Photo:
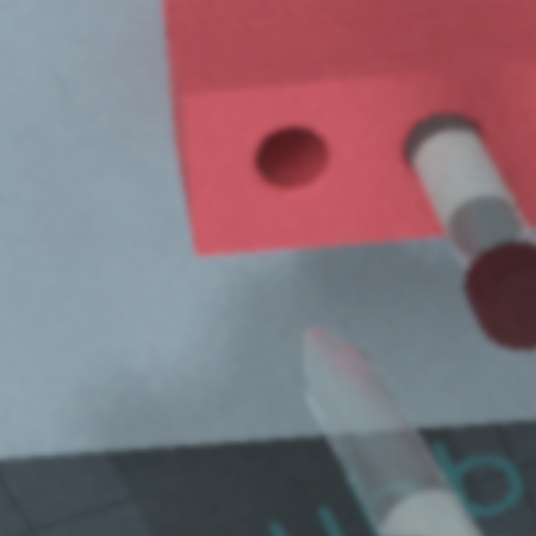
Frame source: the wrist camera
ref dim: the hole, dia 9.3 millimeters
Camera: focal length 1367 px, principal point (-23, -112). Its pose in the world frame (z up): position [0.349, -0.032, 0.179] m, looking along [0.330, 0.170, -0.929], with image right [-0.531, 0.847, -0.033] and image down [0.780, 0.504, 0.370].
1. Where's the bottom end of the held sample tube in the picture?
(313, 334)
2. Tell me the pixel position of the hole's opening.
(293, 161)
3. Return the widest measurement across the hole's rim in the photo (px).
75 px
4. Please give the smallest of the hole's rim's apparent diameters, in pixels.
62 px
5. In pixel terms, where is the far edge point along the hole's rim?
(302, 191)
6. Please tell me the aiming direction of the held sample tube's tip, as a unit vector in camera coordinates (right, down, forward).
[-0.17, -0.39, 0.91]
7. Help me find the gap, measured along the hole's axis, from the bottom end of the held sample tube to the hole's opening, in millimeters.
19 mm
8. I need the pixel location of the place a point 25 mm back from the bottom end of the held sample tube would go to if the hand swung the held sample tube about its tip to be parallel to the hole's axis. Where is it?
(362, 504)
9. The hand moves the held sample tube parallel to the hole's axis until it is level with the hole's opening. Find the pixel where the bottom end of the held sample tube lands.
(284, 235)
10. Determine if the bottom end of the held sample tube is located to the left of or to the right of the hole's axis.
left
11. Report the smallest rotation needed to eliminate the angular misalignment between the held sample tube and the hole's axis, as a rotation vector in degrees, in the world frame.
[11, 5, 0]
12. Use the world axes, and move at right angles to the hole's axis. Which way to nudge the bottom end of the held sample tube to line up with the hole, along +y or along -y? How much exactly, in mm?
-y, 6 mm
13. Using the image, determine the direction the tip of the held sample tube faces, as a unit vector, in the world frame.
[0.09, -0.19, -0.98]
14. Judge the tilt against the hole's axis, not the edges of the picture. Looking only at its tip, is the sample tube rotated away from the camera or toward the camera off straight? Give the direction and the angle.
Toward the camera, 5°
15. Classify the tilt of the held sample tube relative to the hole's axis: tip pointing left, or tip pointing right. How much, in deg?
left, 11°
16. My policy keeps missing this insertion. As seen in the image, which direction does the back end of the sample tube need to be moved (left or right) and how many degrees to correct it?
Left, 11 degrees
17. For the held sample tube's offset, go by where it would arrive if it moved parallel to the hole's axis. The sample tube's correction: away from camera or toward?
Toward the camera.
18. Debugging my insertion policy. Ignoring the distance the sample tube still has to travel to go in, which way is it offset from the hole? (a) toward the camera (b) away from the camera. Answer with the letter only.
b
